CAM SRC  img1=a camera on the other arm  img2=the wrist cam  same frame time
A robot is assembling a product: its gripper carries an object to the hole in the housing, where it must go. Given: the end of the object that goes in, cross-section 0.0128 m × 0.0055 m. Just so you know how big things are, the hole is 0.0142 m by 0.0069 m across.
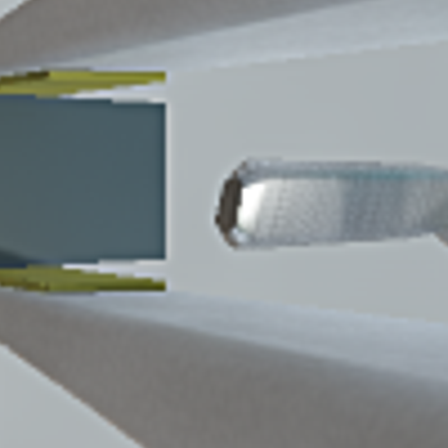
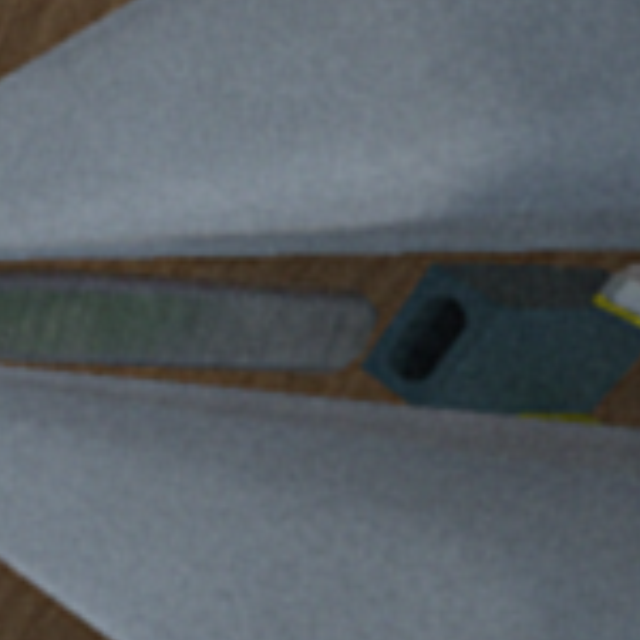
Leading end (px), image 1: (229, 205)
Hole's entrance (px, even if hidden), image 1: (127, 180)
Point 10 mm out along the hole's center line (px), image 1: (174, 180)
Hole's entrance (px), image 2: (427, 339)
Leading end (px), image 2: (360, 330)
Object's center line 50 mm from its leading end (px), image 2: (62, 316)
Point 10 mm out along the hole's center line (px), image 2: (378, 339)
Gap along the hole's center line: 19 mm
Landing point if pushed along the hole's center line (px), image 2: (455, 331)
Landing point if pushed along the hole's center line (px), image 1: (144, 206)
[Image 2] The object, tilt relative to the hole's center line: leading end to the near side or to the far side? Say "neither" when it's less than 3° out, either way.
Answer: neither
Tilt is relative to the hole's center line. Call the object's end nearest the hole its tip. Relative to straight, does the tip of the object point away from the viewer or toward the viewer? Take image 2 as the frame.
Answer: toward
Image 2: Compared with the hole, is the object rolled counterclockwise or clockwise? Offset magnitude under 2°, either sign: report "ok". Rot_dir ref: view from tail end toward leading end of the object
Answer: Counterclockwise
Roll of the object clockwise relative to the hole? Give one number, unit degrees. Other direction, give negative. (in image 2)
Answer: -14
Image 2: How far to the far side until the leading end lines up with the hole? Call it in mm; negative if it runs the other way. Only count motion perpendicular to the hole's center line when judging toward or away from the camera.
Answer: 4
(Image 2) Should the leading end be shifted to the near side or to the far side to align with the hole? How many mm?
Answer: Far side, 4 mm
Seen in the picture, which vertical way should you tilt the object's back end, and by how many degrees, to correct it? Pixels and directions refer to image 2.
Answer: Down, 2°
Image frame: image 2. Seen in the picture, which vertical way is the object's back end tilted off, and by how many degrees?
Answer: Up, 2°
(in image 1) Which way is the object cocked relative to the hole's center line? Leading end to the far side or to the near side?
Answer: Near side
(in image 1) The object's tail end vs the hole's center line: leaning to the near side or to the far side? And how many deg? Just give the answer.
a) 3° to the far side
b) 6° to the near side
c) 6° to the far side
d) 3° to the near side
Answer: a
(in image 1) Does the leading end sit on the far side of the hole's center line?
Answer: No
